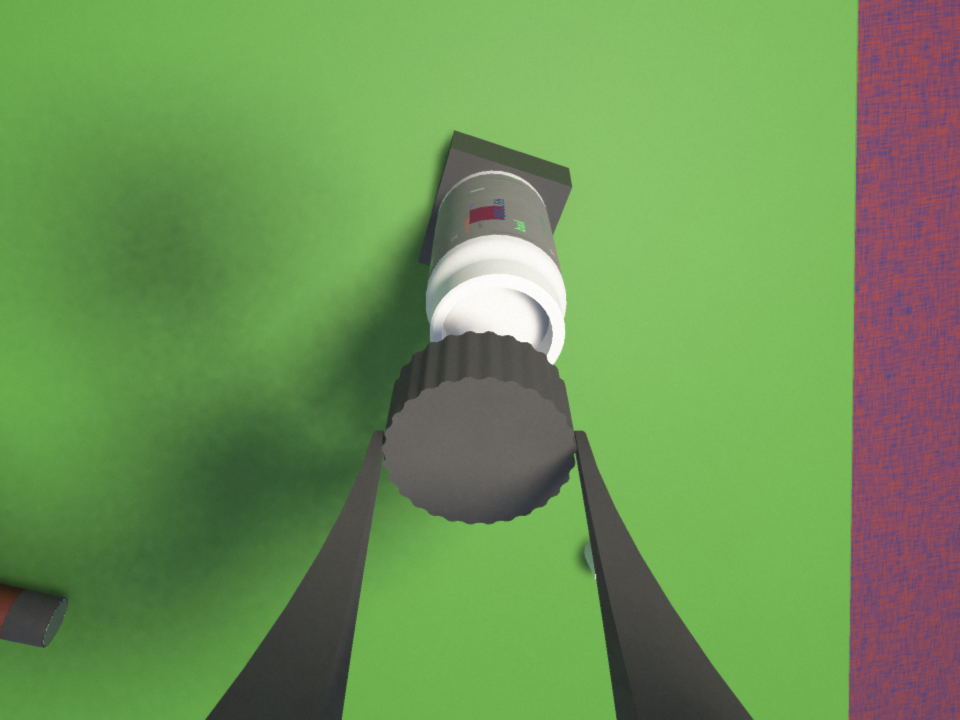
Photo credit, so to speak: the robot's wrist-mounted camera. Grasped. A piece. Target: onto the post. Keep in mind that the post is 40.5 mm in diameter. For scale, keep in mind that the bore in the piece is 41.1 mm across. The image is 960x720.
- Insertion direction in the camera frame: [-0.01, -0.55, 0.83]
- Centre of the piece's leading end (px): (479, 406)
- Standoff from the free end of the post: 28 mm
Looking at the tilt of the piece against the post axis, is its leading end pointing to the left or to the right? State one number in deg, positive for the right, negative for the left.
0
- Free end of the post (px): (497, 337)
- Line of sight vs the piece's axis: 37°
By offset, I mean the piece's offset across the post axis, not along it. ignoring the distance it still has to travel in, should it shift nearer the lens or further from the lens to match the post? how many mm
nearer the lens, 5 mm
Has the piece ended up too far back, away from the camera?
Yes
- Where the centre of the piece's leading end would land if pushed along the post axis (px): (479, 350)
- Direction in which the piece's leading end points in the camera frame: [-0.01, -0.55, 0.83]
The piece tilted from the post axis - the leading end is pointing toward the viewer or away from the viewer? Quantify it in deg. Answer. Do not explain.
0°
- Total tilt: 0°
